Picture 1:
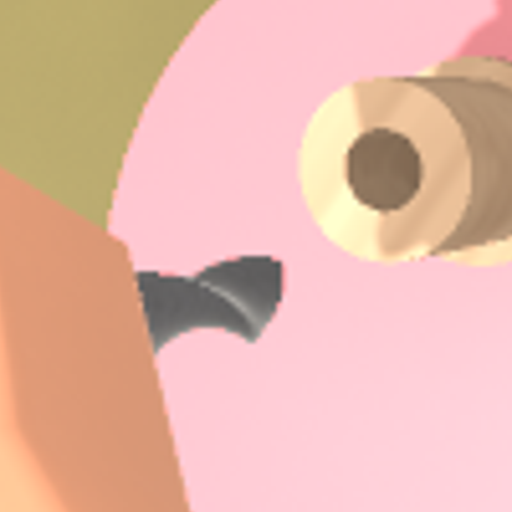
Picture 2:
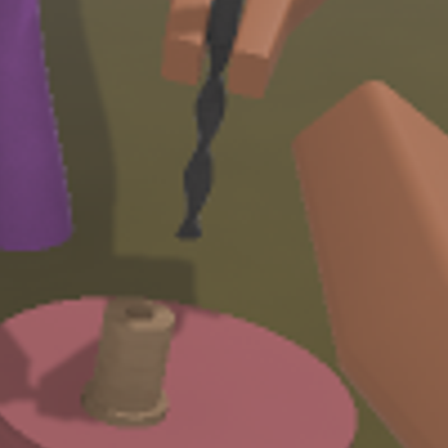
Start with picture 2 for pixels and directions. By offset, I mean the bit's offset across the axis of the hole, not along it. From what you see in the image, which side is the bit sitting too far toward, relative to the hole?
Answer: The right

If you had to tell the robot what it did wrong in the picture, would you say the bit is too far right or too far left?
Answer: I'd say it's too far right.

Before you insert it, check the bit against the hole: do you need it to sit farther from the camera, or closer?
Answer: Closer

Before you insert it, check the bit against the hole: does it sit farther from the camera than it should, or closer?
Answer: Farther

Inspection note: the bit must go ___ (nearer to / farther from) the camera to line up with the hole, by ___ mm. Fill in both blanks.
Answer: Nearer to, 5.6 mm
